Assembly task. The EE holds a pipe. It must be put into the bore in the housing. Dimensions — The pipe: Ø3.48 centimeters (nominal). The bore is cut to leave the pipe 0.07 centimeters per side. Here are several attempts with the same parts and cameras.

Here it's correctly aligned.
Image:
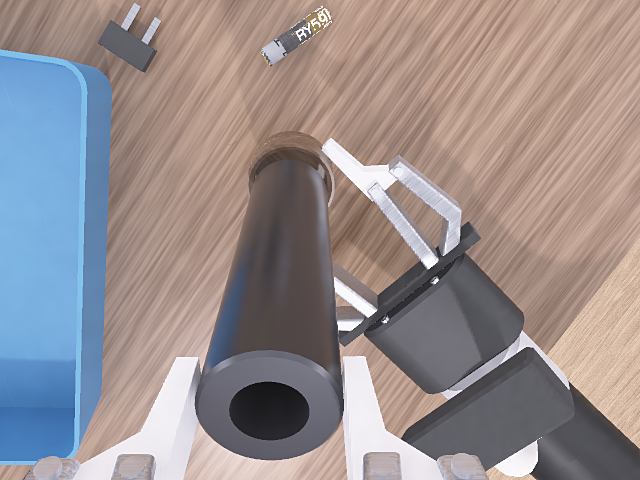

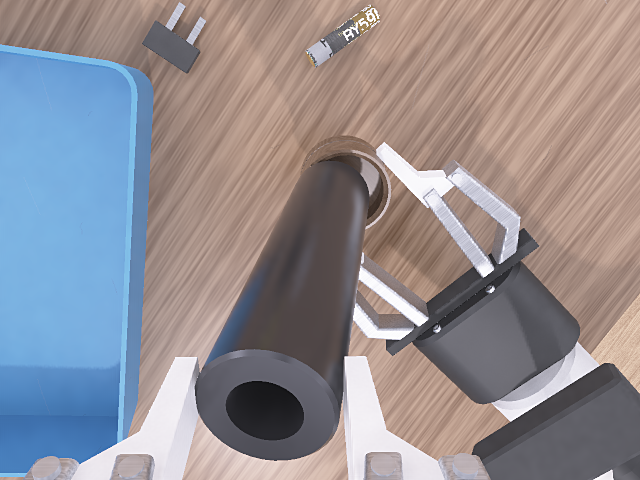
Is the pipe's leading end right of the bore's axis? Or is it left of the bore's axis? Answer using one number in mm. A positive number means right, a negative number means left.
-6.5
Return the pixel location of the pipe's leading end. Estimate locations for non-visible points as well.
[331, 196]
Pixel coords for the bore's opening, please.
[345, 193]
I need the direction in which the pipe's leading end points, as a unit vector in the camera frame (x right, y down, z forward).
[0.14, -0.45, 0.88]
